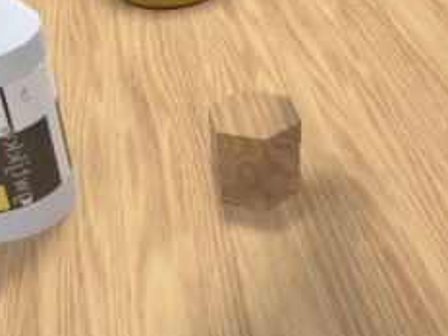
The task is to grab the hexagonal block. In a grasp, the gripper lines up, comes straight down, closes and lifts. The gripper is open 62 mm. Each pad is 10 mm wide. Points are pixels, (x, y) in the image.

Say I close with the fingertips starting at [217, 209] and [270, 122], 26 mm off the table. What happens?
A finger hits the hexagonal block on the way in.
